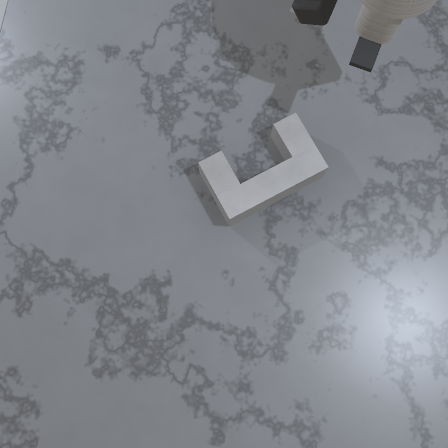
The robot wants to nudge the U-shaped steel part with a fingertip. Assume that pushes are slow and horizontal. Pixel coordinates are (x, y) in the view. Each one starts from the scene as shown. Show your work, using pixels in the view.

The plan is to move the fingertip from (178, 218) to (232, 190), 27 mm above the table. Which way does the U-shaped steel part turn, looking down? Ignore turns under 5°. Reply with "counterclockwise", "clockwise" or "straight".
Center of mass: (265, 175)
The line of the push goes through the center of mass.
That leaves almost no lever to turn it.
Answer: straight

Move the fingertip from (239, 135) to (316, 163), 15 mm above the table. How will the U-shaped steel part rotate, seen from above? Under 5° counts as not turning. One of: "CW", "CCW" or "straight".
Center of mass: (265, 175)
Looking along the push, its line passes 31 mm left of the center of mass.
Pushing on the left turns it clockwise.
Answer: CW

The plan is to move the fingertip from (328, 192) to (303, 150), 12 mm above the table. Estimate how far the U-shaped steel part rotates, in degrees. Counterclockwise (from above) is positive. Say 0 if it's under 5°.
Center of mass: (265, 175)
Looking along the push, its line passes 49 mm right of the center of mass.
Pushing on the right turns it counterclockwise.
Answer: 28

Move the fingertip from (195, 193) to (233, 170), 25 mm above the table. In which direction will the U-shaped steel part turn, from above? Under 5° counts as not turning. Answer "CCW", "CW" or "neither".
Center of mass: (265, 175)
Looking along the push, its line passes 19 mm left of the center of mass.
Pushing on the left turns it clockwise.
Answer: CW

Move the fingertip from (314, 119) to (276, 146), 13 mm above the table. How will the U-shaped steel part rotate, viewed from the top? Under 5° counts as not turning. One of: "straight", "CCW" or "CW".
Center of mass: (265, 175)
Looking along the push, its line passes 18 mm right of the center of mass.
Pushing on the right turns it counterclockwise.
Answer: CCW

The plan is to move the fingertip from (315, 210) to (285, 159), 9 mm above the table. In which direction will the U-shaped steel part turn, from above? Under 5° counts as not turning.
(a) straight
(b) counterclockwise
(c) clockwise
Center of mass: (265, 175)
Looking along the push, its line passes 28 mm right of the center of mass.
Pushing on the right turns it counterclockwise.
Answer: b
